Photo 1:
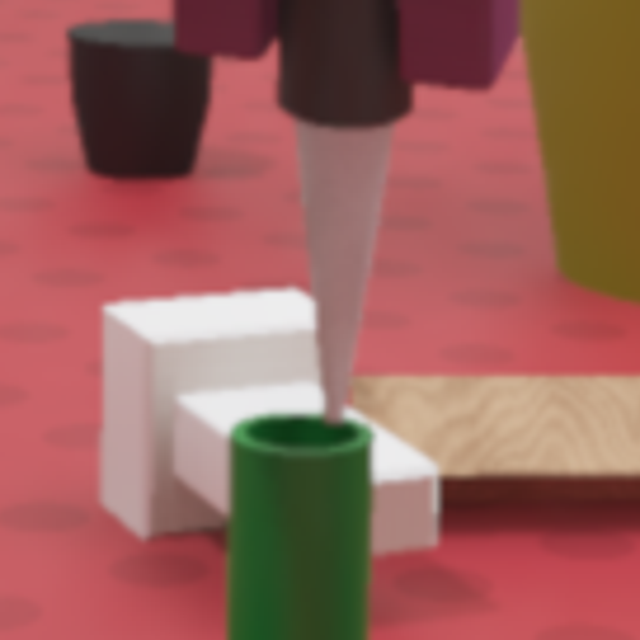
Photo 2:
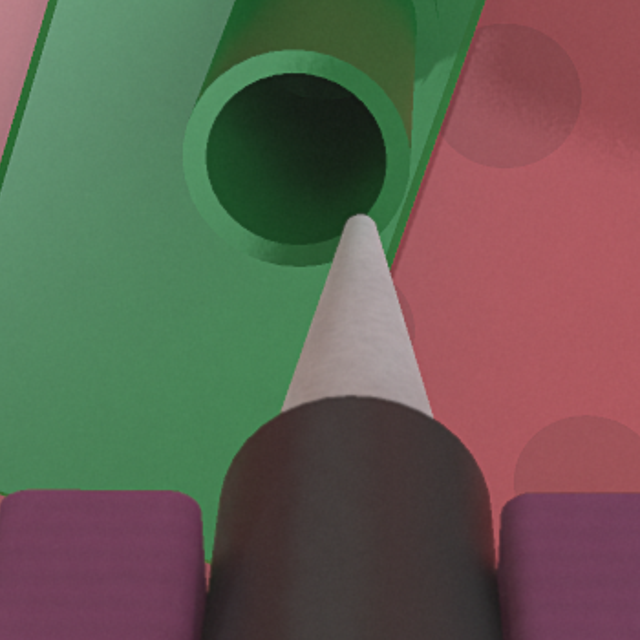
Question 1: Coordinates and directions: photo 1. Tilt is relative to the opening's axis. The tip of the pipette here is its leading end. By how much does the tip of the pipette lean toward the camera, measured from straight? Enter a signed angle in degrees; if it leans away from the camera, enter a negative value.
-4.6°

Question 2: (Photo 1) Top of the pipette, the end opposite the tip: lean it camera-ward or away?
Away

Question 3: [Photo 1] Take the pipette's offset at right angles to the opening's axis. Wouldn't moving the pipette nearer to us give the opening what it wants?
No

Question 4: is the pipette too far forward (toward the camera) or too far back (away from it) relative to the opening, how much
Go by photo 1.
too far forward, 5.6 mm

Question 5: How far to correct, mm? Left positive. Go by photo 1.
3.7 mm
